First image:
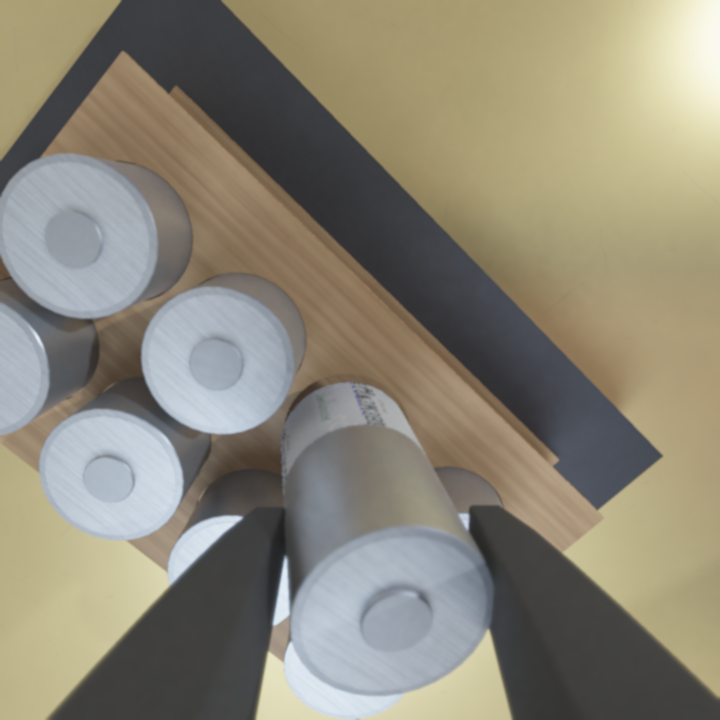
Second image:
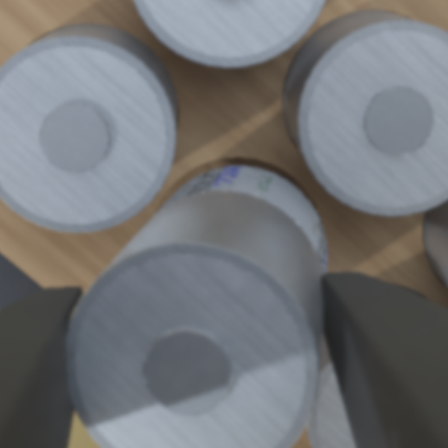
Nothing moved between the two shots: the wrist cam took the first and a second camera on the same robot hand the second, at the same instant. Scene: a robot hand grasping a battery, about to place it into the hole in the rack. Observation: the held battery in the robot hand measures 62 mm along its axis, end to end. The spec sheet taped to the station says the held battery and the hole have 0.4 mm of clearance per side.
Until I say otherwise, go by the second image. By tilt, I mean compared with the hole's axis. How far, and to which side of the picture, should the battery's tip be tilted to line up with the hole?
9° to the left
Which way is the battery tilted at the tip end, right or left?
Right
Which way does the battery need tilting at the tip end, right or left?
Left
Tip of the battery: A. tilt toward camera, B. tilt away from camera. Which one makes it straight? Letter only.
A
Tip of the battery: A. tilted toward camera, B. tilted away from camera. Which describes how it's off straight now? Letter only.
B
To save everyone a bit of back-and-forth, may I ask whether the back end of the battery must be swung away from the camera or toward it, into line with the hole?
Away
